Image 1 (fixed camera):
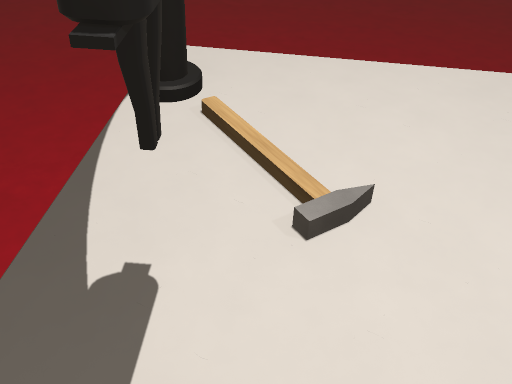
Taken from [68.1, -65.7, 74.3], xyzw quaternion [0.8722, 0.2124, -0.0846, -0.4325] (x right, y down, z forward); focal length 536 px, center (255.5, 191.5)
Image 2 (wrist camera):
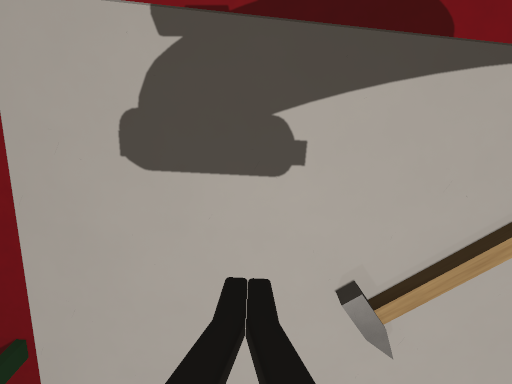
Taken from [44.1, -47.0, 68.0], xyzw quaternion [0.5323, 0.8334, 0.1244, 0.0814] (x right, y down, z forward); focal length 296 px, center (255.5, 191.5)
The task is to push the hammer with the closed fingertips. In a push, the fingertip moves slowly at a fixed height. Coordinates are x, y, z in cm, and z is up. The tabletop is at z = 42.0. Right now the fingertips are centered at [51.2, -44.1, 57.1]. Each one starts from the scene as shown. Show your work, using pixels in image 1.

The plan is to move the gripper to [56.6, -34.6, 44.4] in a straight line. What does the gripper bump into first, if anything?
Path of the gripper's tip: [150, 141] to [285, 235]
Height above the table: 15.1 cm to 2.4 cm
Nothing is in the way.
Answer: Nothing

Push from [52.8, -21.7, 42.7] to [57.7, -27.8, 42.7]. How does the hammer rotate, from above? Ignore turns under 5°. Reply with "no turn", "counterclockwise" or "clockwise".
Center of mass: [318, 200]
Path: [301, 161] to [324, 208]
Looking along the push, its line passes 0.3 cm left of the center of mass.
The fingertip meets that side 69° from head-on, so it slides along it, and the force ends up right of the center of mass.
That turns it counterclockwise.
Answer: counterclockwise

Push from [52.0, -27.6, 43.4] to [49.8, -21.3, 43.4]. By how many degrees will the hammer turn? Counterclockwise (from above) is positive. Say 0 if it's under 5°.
Center of mass: [318, 200]
Path: [270, 183] to [276, 146]
Looking along the push, its line passes 4.7 cm left of the center of mass.
Pushing on the left turns it clockwise.
Answer: -15

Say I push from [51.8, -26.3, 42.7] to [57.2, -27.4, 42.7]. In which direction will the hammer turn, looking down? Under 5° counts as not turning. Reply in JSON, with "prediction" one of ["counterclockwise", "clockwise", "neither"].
Center of mass: [318, 200]
Path: [273, 181] to [320, 204]
Looking along the push, its line passes 0.1 cm right of the center of mass.
The fingertip meets that side 71° from head-on, so it slides along it, and the force ends up left of the center of mass.
That turns it clockwise.
Answer: {"prediction": "clockwise"}
